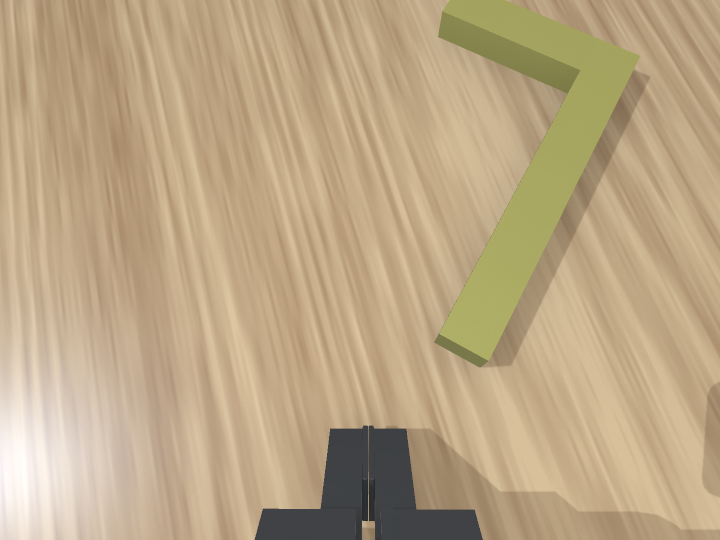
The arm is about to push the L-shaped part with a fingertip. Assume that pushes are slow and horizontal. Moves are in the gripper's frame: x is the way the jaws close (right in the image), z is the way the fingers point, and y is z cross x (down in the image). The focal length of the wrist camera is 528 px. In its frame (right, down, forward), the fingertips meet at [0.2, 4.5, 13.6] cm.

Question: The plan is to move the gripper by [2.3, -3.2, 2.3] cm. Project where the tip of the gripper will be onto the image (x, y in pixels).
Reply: [449, 296]

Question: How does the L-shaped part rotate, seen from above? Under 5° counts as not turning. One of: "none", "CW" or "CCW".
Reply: none

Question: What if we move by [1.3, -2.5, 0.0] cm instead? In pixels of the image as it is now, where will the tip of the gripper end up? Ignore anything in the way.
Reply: [419, 355]

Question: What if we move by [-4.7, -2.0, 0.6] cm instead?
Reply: [184, 362]

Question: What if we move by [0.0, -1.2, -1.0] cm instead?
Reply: [368, 423]

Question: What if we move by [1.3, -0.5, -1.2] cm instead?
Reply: [424, 458]
